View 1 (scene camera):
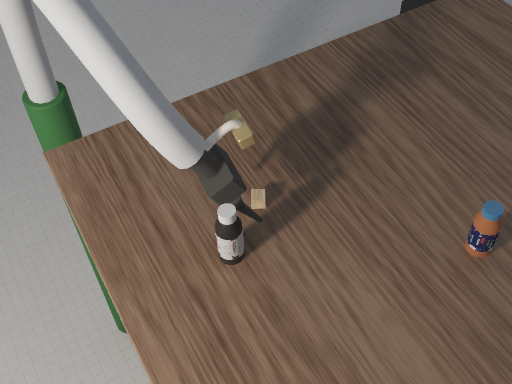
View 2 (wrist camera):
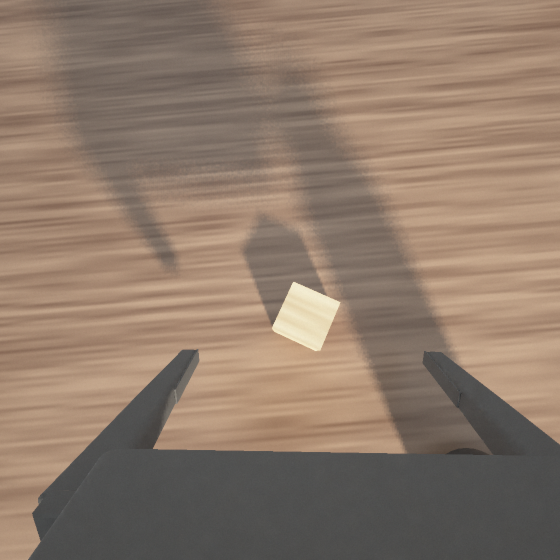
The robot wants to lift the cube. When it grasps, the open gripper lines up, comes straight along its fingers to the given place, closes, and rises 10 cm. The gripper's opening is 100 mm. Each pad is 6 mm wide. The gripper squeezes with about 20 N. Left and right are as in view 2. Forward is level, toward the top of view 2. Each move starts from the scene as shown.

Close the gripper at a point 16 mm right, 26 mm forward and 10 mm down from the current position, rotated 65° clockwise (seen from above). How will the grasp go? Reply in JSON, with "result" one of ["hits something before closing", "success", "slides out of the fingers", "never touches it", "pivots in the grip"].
{"result": "slides out of the fingers"}

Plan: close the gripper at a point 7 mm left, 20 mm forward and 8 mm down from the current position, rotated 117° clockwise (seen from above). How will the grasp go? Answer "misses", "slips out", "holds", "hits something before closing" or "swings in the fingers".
holds

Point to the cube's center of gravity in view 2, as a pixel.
(305, 318)

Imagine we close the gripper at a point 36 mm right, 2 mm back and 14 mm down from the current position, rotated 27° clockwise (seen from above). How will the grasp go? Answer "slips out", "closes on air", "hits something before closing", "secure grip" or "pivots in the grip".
hits something before closing

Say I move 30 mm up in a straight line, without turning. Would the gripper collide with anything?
No

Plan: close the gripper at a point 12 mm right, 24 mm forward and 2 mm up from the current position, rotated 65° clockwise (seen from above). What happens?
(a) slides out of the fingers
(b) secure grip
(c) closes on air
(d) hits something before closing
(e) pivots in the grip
c

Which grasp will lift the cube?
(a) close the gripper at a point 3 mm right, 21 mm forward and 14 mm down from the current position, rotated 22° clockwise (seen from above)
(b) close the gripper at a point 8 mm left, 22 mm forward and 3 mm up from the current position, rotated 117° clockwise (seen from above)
(a)

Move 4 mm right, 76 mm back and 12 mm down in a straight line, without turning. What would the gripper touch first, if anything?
The bottle

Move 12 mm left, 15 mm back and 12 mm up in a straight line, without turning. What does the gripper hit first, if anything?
Nothing

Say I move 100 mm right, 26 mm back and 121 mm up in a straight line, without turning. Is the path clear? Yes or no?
No

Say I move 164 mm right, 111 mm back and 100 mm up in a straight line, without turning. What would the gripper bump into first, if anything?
The bottle
